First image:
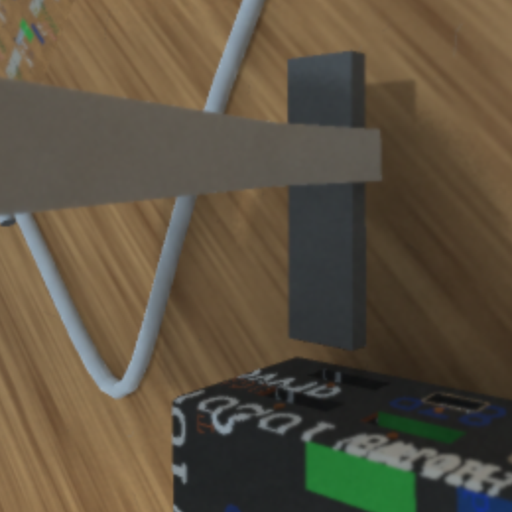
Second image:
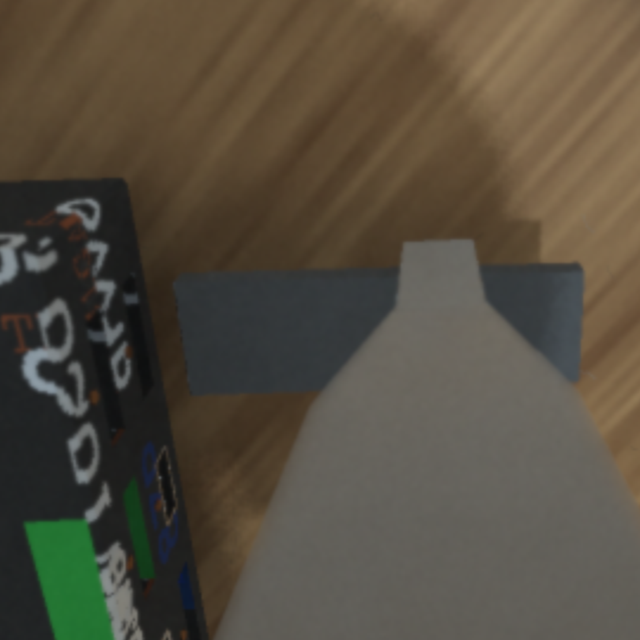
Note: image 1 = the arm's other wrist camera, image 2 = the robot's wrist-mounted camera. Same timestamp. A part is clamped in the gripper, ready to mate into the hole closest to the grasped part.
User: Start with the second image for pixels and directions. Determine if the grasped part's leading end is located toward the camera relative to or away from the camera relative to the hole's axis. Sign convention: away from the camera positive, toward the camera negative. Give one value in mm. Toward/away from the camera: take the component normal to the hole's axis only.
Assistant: -4.7
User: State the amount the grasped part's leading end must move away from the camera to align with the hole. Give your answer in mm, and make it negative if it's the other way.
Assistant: 4.7
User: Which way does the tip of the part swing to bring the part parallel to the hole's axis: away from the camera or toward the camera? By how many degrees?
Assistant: 0.4 degrees away
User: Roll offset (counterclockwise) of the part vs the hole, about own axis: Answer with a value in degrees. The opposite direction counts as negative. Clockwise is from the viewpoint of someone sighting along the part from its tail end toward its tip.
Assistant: 0.0
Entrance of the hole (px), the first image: (347,379)
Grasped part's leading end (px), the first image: (326,342)
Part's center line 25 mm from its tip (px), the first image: (326,229)
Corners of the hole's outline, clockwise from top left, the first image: (306,375), (323,369), (391,383), (375,390)
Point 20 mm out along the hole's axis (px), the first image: (346,290)
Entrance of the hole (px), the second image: (138,337)
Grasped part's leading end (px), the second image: (184,335)
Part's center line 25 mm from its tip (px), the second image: (343,330)
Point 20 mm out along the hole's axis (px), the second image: (261,332)
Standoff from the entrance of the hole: 9.0 mm
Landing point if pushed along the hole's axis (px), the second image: (127,337)
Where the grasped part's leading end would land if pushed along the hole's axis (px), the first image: (327,383)
